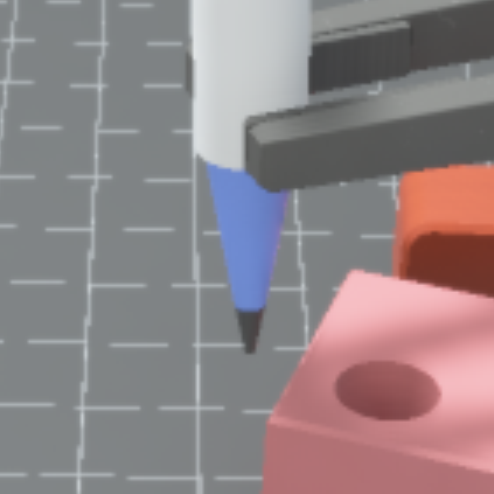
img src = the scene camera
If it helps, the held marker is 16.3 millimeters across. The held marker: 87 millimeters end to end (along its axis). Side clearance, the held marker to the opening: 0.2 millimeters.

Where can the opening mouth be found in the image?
(387, 390)
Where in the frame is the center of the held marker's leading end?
(249, 351)
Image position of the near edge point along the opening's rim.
(386, 420)
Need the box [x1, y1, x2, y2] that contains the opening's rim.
[334, 360, 440, 421]
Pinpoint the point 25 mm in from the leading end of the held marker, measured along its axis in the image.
(250, 207)
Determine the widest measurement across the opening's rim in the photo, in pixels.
106
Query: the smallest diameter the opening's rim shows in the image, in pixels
60
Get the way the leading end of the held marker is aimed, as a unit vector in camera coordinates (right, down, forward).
[0.02, 0.76, 0.65]
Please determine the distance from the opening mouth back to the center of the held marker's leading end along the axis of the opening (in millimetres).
6.4
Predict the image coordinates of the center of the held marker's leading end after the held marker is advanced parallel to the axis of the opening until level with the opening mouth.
(247, 385)
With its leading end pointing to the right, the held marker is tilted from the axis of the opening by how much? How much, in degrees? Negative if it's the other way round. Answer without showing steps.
+2.5
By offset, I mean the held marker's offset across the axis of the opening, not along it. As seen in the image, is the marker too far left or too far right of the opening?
Too far left
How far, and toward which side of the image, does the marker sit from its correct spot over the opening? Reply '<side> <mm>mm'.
left 22.0mm
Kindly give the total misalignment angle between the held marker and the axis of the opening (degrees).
2.7
